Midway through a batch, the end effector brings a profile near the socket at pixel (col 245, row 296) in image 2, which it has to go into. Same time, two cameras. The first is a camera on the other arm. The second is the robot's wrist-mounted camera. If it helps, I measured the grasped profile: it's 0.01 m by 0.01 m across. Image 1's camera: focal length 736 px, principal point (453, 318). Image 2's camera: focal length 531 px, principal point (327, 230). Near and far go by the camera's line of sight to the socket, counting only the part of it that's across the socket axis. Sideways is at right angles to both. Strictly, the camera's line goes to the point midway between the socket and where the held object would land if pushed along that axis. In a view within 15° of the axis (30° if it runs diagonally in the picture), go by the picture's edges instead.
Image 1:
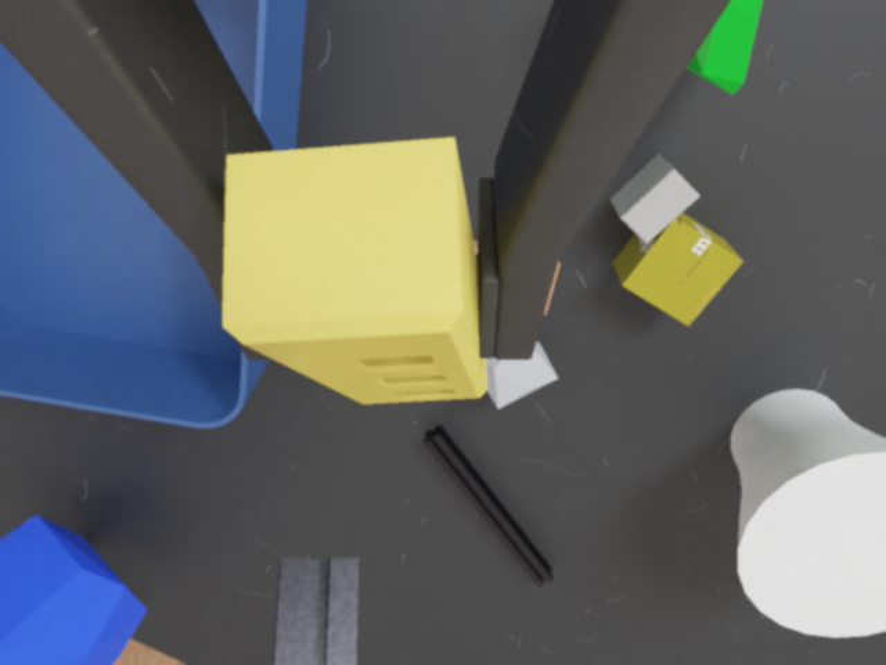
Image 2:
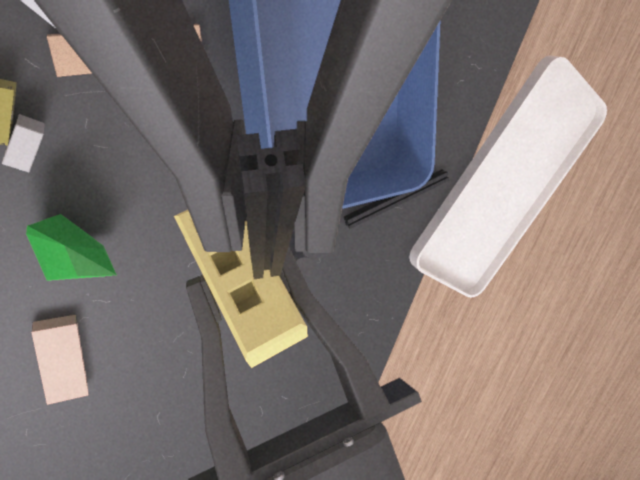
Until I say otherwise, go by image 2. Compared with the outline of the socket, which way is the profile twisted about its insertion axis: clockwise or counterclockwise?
It's twisted clockwise.

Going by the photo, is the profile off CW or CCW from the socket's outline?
It's off 19° CW.

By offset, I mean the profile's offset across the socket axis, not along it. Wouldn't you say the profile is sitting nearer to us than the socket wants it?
No

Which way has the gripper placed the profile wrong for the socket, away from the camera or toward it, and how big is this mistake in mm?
Away from the camera, 1.3 mm.

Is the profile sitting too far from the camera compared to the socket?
Yes

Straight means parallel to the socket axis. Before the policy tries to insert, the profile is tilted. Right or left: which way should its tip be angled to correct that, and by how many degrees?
Right, 2 degrees

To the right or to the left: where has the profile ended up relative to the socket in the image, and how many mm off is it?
To the right, 11.3 mm

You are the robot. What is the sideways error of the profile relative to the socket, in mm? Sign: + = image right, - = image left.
+11.3 mm

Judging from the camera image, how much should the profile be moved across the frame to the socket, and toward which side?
11.3 mm toward the left

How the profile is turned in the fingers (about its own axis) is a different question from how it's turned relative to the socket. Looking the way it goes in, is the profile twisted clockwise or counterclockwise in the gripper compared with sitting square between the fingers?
It's twisted counterclockwise in the gripper.

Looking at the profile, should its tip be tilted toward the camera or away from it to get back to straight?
toward

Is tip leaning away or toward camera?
away

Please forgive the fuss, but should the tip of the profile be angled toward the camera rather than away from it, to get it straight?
Yes
